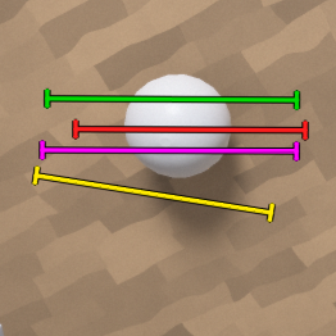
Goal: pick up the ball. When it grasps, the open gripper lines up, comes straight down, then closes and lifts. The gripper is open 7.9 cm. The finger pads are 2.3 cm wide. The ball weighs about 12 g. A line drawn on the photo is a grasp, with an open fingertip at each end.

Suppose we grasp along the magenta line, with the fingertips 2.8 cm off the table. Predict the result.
It slips out of the fingers as they lift.
